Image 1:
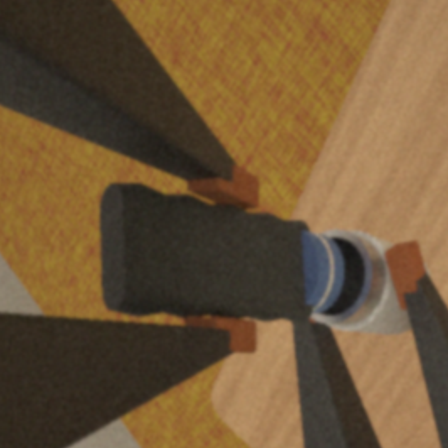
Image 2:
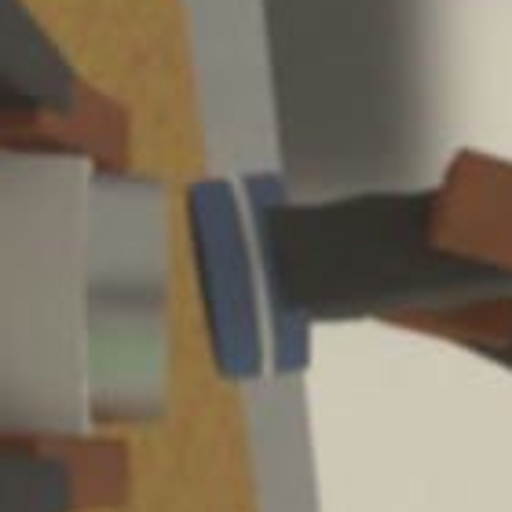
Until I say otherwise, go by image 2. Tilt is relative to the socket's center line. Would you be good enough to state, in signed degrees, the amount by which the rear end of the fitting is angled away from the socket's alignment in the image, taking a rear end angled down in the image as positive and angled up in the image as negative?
-10°
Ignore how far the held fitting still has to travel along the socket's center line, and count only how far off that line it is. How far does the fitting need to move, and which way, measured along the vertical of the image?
2 mm toward the bottom
